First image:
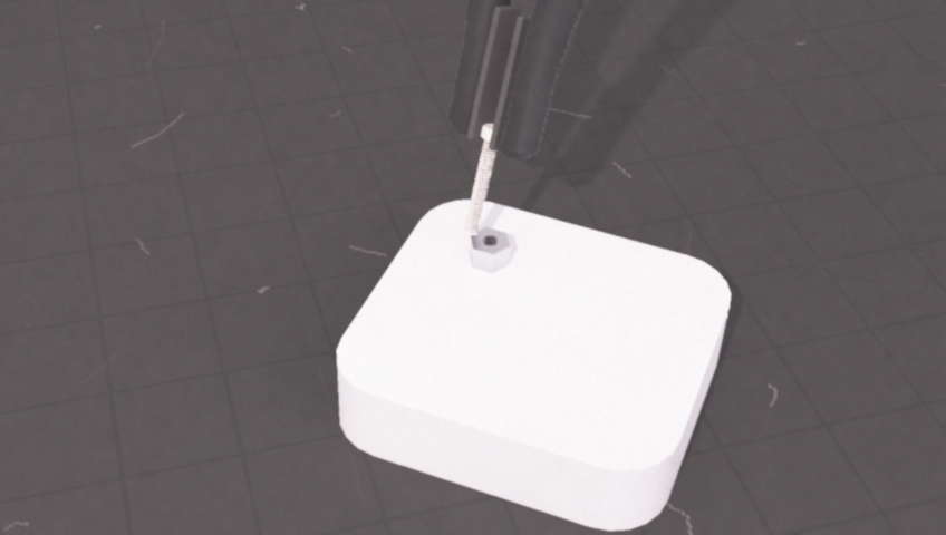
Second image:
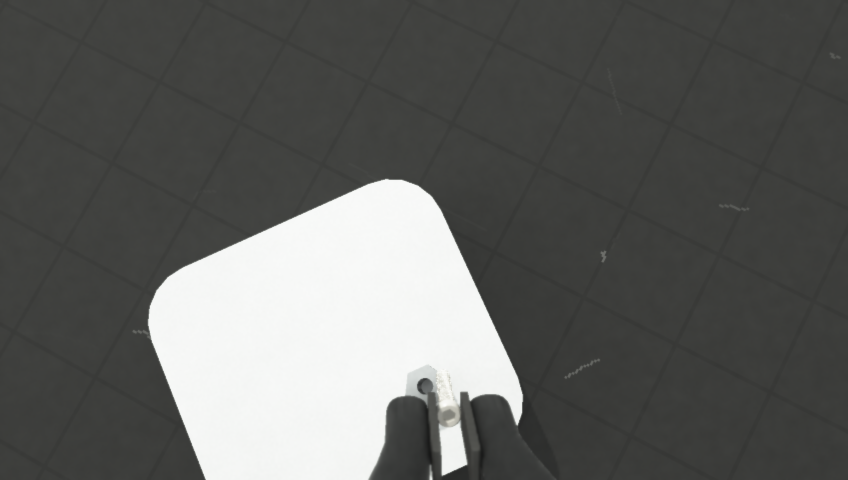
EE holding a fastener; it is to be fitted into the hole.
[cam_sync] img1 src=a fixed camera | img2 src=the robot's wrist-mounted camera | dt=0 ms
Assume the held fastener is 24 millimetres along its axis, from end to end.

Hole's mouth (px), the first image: (490, 240)
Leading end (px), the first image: (470, 232)
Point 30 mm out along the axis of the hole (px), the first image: (496, 124)
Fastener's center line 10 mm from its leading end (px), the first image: (480, 188)
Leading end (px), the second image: (442, 375)
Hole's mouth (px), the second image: (425, 386)
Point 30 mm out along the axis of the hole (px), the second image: (415, 384)
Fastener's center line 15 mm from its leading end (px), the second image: (446, 399)
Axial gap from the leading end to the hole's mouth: 1.2 mm
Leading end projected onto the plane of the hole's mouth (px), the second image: (443, 375)
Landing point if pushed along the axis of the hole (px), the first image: (470, 236)

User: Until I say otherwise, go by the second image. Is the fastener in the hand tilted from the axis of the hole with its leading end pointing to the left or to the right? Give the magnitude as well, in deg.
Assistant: 5° left

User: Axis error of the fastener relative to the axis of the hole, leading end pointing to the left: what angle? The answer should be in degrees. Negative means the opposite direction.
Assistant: 5

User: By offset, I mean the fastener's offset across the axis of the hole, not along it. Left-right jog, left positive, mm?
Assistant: 3.8 mm

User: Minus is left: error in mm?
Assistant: 3.8 mm

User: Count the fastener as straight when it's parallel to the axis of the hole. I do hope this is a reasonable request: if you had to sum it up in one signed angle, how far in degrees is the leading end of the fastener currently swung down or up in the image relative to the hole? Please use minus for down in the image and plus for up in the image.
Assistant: +19°

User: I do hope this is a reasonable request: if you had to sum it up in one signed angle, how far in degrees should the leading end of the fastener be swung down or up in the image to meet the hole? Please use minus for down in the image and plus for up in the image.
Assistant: -19°

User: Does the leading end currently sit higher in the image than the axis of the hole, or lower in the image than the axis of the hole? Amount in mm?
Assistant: 2.1 mm higher

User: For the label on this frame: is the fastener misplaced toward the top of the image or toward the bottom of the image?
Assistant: Top

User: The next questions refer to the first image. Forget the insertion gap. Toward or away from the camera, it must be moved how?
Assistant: Toward the camera

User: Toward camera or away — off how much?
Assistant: 1.1 mm away from the camera.

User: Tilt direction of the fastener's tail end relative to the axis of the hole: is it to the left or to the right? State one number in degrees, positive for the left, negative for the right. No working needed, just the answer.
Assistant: -9

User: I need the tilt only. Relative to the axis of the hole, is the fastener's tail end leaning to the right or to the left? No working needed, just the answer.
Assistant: Right
